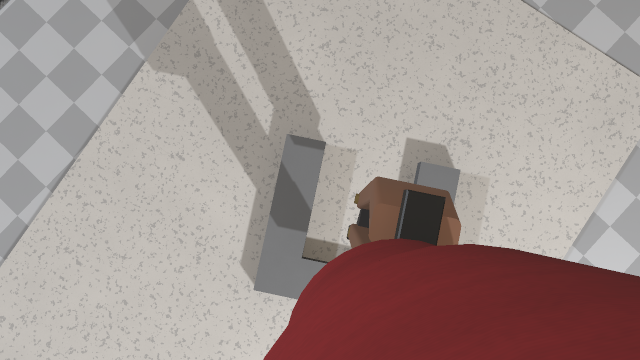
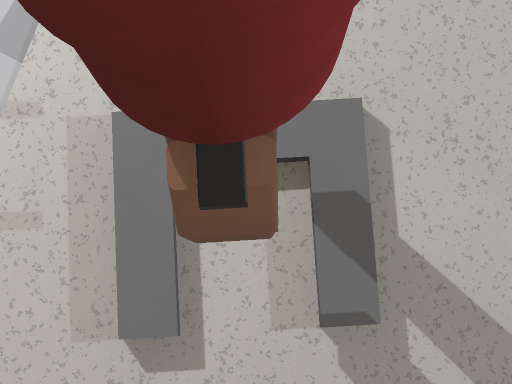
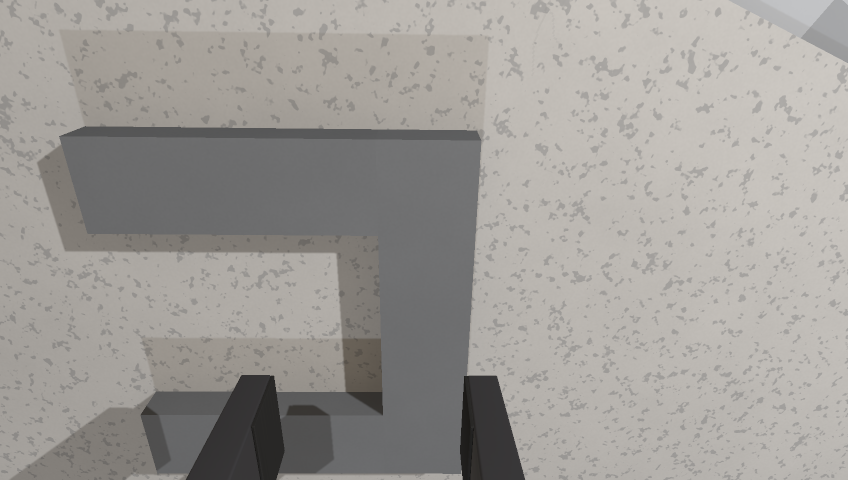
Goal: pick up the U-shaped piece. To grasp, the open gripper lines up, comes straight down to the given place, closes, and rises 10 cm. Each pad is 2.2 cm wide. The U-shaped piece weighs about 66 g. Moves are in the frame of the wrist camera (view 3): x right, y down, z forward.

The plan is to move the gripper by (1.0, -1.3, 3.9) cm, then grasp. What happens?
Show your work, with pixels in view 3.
Open fingertips: (349, 326) and (485, 326)
Their height above the table: 0.5 cm
Way in: clear.
The fingers overlap it by 0.6 cm from their tips.
Width at the pads: 2.5 cm
Once gripped, the pads press on it head-on.
Weight: about 66 g
Center of mass: (327, 322), 2.9 cm horizontally from the middle of where it's gripped
The pads can hold that.
Answer: It's held firmly, and lifts cleanly.
